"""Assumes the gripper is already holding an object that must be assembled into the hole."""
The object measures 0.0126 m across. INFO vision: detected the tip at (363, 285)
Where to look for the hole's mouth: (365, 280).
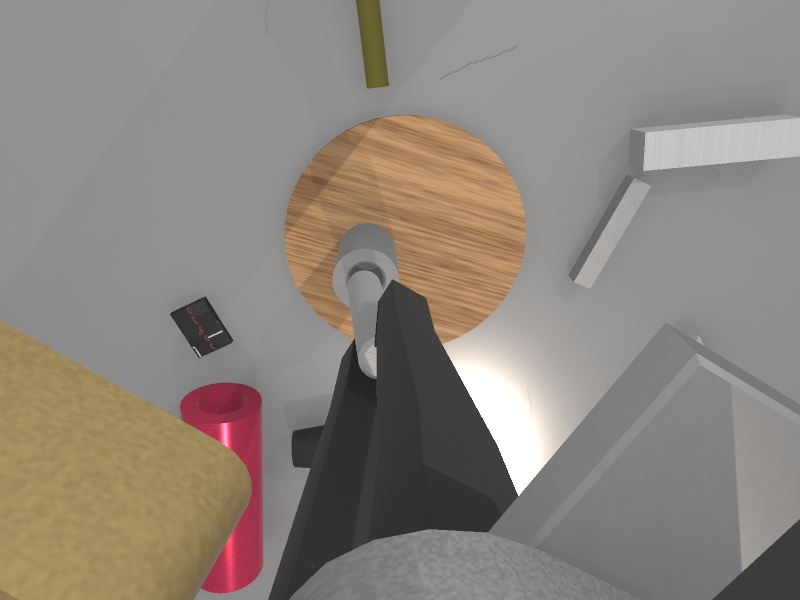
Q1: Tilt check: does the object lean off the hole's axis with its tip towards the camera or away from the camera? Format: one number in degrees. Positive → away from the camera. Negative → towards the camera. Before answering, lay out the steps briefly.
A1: If it were straight, the object would be seen about 20° from end-on
It's seen about 17° from end-on
Its back end leans 20 - 17 = 3° towards the camera, so its tip points away from the camera
=> 3
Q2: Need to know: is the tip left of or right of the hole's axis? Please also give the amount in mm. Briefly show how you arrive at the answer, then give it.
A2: Tip at (363, 285), hole at (365, 280)
Gap along the axis ≈ 4.3 mm
Pushed straight in, it lands at (364, 281)
Its miss has a component of 1.7 px left
Scale that way ≈ 2.63 px/mm
Offset = 1.7 / 2.63 = 0.6 mm
=> 0.6 mm left
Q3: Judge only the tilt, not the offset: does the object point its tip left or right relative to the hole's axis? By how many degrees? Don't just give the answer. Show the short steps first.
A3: Tip at (363, 285)
30 mm back along its center line: (370, 312)
If it were straight, that would be at (361, 316)
The difference has a component of 8.3 px right
At about 3.07 px/mm, that's 8.3 / 3.07 = 2.7 mm
Its back end leans asin(2.7 / 30) = 5° that way, so its tip points left
=> 5 deg left
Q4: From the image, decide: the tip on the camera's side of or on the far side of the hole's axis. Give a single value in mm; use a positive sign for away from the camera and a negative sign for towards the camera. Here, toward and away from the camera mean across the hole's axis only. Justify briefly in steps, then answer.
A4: Tip at (363, 285), hole at (365, 280)
Gap along the axis ≈ 4.3 mm
Pushed straight in, it lands at (364, 281)
Its miss has a component of 1.3 px away from the camera
Scale that way ≈ 2.48 px/mm
Offset = 1.3 / 2.48 = 0.5 mm
=> 0.5
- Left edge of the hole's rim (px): (347, 279)
